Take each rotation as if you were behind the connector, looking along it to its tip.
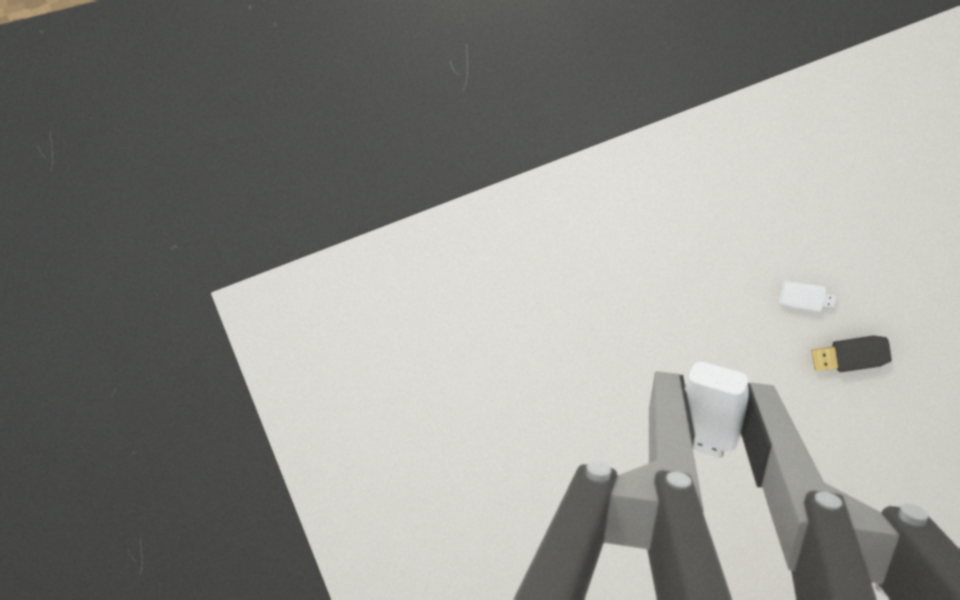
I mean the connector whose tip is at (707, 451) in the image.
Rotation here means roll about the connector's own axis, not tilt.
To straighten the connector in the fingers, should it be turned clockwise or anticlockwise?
Anticlockwise

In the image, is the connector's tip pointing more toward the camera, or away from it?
Away
